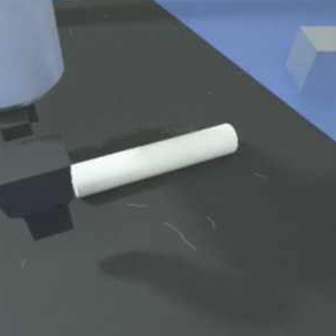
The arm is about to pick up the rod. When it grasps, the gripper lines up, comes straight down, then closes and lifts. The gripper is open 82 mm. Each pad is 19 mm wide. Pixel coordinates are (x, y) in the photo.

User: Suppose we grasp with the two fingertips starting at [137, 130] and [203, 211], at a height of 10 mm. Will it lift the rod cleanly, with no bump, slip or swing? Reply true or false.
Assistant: true
